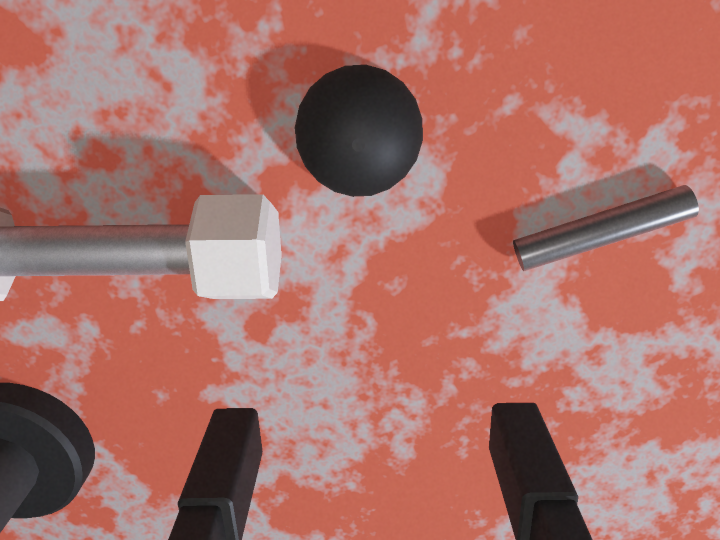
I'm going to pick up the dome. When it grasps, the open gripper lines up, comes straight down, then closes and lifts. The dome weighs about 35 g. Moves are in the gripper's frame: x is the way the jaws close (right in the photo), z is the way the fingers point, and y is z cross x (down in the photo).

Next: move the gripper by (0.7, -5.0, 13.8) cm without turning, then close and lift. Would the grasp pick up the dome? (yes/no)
no
